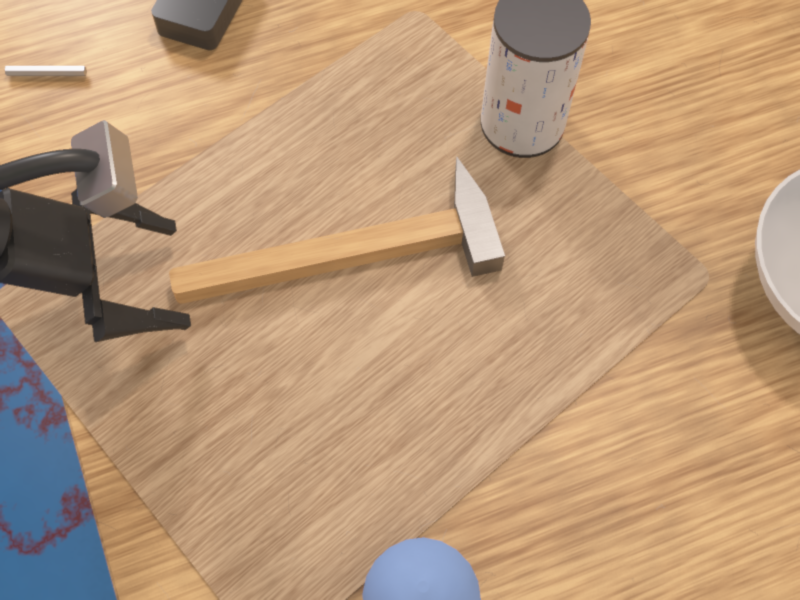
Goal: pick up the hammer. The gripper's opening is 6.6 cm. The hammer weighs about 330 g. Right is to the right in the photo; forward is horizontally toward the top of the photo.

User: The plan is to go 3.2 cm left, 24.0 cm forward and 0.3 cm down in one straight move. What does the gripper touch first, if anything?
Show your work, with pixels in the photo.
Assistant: Path of the gripper's tip: [180, 274] to [167, 10]
Height above the table: 2.1 cm to 1.8 cm
After 18.5 cm, a finger hits the bar of soap at [164, 21].
Answer: The bar of soap
